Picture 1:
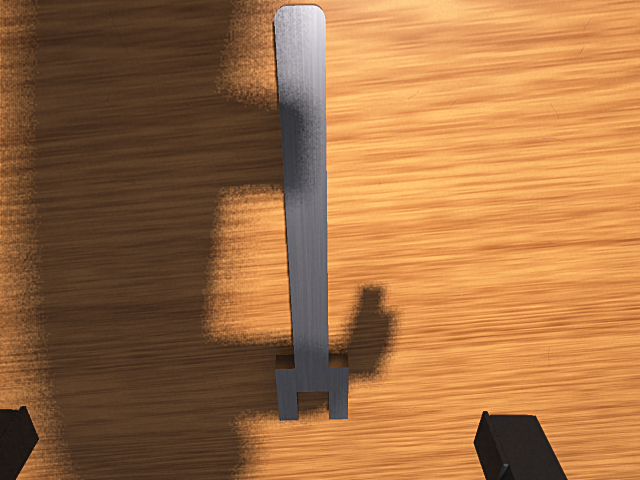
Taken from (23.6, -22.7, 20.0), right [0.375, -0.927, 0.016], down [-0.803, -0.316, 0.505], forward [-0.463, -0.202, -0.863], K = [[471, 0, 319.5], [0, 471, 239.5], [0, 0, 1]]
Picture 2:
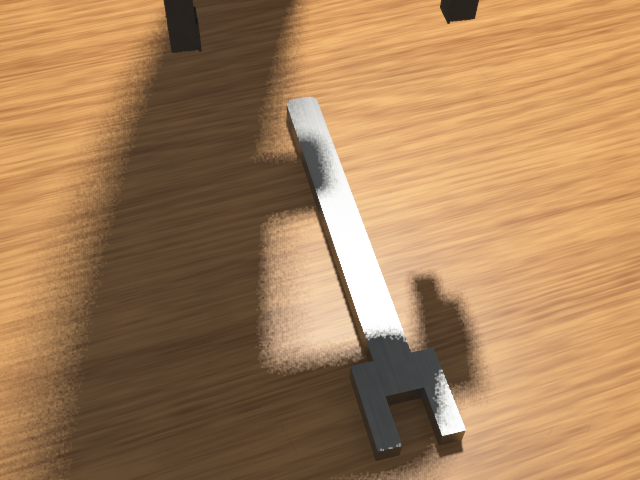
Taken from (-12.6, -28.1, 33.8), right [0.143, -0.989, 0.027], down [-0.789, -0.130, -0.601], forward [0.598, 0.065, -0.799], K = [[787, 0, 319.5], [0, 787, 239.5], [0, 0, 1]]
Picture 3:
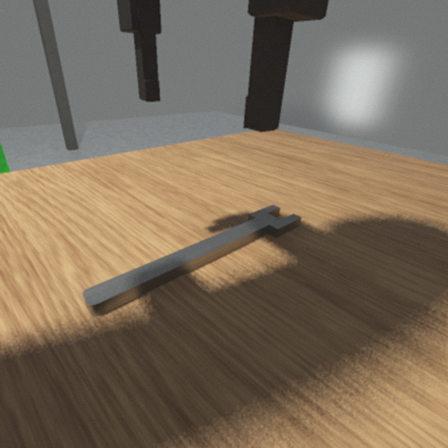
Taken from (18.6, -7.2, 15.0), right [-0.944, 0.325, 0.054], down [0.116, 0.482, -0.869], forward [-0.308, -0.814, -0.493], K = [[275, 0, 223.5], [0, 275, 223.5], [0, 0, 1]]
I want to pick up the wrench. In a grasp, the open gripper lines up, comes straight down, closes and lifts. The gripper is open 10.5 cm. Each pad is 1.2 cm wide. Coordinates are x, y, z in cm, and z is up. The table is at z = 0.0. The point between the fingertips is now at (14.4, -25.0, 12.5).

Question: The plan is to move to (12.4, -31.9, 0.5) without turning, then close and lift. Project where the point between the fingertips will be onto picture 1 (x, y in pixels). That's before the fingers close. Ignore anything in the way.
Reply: (398, 280)

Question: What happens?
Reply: A finger hits the wrench on the way in.
